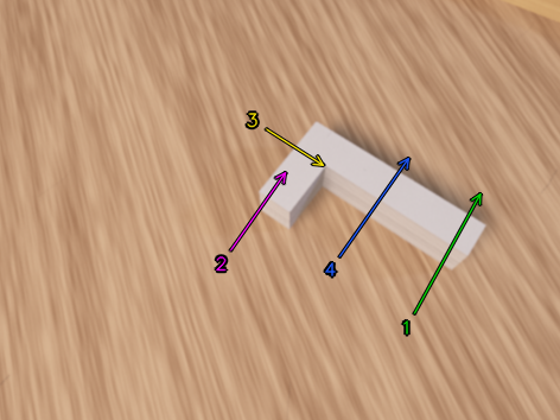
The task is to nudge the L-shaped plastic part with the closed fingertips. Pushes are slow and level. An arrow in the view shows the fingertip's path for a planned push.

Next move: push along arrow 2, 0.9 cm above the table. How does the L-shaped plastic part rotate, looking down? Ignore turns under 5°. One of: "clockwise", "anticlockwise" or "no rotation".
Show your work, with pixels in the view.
The push goes from (230, 250) to (285, 172).
In the view, it goes mostly up.
The center of mass is at (361, 193).
The push's line passes left of the center of mass.
Pushing up, left of the center of mass, turns it clockwise.
Answer: clockwise
